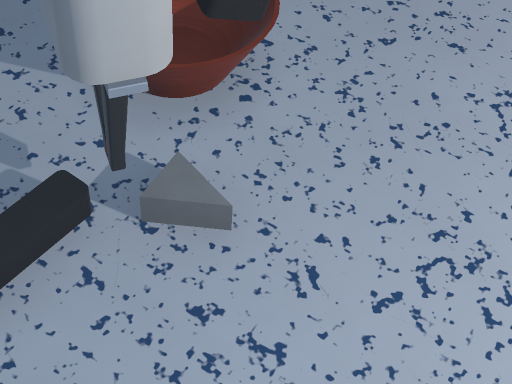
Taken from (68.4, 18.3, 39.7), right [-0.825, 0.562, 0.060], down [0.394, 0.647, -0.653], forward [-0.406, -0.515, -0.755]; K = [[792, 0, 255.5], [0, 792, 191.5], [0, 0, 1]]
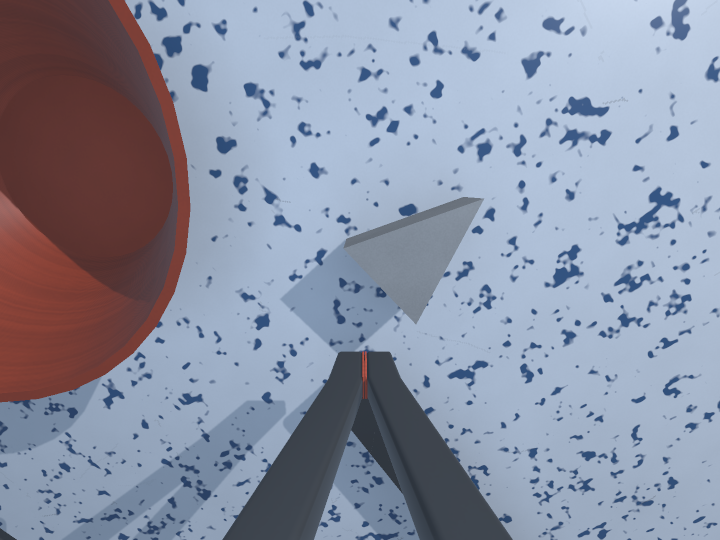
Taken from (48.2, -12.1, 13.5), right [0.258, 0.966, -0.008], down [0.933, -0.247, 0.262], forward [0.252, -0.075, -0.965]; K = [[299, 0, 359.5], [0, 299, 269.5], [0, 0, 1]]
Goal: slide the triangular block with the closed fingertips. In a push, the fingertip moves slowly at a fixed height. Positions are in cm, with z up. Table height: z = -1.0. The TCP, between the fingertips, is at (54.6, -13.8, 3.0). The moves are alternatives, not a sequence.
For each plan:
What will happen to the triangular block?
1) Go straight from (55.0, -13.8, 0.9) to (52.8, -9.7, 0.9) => It slides, and turns counterclockwise by about 50° (seen from above).
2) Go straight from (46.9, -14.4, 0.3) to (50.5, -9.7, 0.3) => It slides, and turns clockwise by about 20° (seen from above).
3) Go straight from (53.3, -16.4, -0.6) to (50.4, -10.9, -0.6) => It slides, and turns clockwise by about 35° (seen from above).
